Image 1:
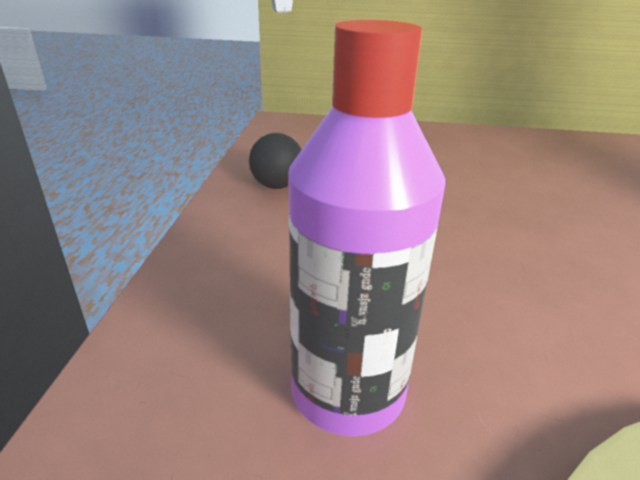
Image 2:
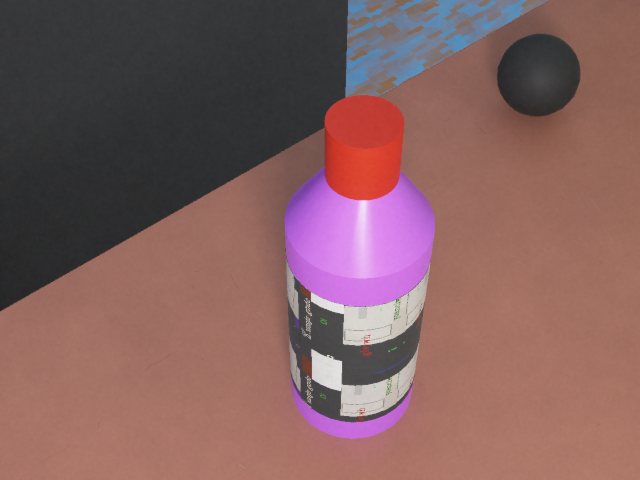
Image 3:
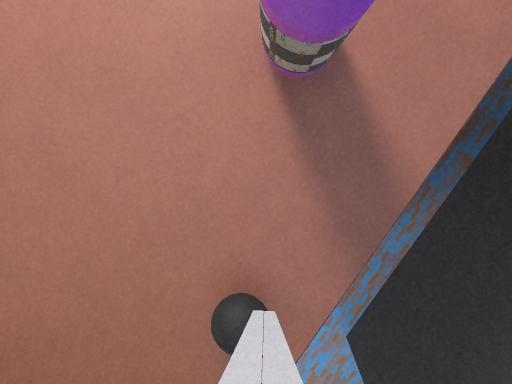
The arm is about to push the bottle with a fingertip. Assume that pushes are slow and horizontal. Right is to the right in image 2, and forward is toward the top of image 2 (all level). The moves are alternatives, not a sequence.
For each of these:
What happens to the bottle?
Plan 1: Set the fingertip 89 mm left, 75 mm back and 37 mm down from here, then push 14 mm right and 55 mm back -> It starts to tip over.
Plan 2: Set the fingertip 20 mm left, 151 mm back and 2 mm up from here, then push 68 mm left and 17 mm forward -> It starts to tip over.
